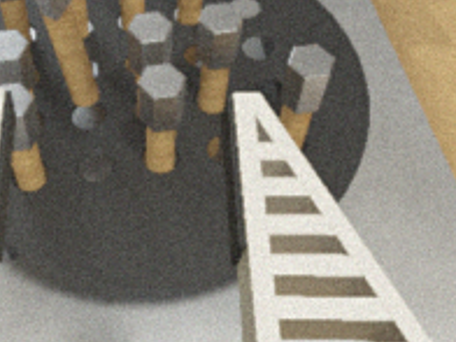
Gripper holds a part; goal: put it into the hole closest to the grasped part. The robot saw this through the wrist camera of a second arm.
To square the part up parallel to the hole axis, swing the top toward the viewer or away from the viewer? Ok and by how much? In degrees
Toward, 8°

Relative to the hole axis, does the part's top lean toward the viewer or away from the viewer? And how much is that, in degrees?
Away, 8°

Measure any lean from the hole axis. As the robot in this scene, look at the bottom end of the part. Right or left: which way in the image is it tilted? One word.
right

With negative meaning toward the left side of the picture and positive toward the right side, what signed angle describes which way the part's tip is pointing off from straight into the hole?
+8°

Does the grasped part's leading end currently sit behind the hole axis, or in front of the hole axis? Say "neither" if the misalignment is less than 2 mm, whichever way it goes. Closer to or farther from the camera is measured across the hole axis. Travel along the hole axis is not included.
neither
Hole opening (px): (88, 114)
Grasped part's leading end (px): (86, 96)
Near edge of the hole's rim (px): (90, 128)
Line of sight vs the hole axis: 36°
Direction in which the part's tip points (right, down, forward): [0.20, 0.65, 0.74]
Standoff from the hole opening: 11.5 mm
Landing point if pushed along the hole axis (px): (88, 114)
